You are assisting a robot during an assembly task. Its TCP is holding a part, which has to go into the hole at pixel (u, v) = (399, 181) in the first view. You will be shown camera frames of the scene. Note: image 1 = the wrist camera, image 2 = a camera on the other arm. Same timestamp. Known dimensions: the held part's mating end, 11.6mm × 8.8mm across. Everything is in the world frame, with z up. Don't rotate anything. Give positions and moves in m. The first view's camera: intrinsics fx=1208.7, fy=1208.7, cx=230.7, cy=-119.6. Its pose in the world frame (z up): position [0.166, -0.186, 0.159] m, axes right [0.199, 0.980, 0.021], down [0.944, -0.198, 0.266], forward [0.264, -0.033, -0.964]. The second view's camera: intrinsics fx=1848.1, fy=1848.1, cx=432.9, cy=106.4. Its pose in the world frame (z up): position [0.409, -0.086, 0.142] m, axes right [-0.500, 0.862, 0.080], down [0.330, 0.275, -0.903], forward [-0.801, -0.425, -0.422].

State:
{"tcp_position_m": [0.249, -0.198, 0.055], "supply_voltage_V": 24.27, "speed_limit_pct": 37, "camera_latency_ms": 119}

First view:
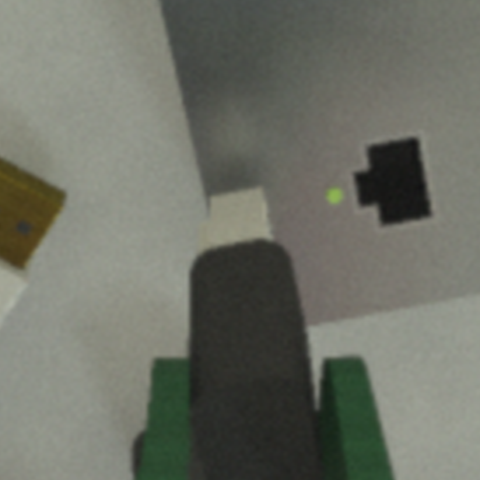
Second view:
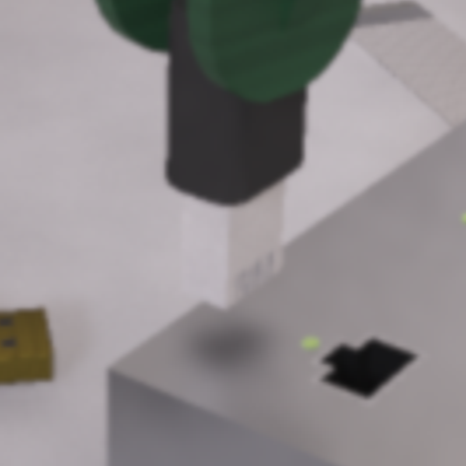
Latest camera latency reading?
119 ms
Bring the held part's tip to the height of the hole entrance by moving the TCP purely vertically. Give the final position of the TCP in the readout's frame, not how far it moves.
[0.249, -0.198, 0.051]
